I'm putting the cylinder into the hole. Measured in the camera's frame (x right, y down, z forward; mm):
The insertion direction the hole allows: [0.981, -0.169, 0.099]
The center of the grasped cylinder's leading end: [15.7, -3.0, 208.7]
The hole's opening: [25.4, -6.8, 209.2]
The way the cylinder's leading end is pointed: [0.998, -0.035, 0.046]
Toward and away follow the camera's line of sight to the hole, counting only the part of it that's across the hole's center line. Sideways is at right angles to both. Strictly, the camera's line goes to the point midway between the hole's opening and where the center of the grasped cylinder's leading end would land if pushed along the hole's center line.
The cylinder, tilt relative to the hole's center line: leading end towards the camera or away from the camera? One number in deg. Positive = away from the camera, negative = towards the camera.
-3

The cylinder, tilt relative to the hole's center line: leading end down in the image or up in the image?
Down

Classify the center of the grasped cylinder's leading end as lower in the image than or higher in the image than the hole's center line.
Lower

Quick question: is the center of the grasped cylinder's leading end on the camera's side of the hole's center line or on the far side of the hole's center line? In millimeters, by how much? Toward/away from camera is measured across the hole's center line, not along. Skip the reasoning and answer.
Far side, 0.4 mm
